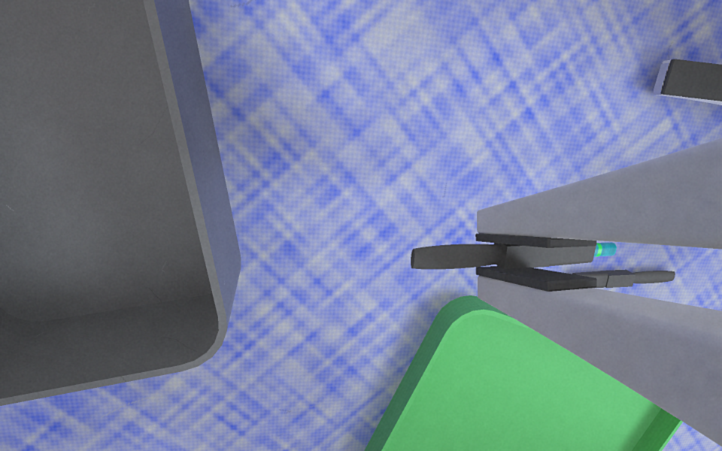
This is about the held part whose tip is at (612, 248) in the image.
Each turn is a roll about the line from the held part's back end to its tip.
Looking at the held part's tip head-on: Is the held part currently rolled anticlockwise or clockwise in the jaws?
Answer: anticlockwise
